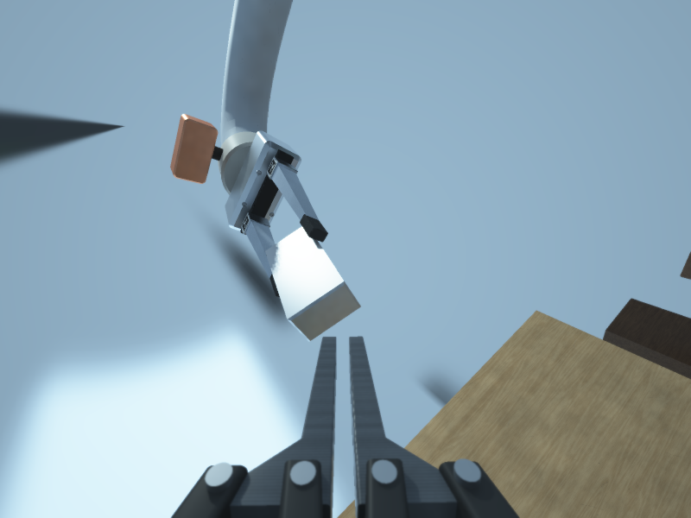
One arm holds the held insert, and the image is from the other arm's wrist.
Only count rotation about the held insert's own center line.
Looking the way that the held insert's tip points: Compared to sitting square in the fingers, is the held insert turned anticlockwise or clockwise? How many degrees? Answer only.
Anticlockwise, 32 degrees
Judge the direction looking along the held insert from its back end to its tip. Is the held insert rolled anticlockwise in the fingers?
Yes
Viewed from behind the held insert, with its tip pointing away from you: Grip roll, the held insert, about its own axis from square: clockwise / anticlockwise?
Anticlockwise
